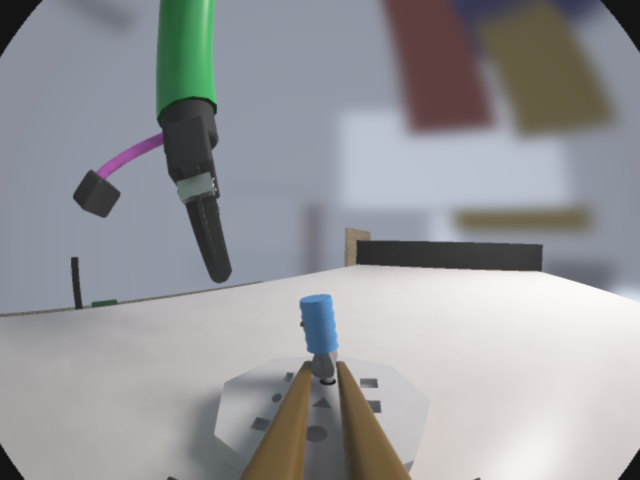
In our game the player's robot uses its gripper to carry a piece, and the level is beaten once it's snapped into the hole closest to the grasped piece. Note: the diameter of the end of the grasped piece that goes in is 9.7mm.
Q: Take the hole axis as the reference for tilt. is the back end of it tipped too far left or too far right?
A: left
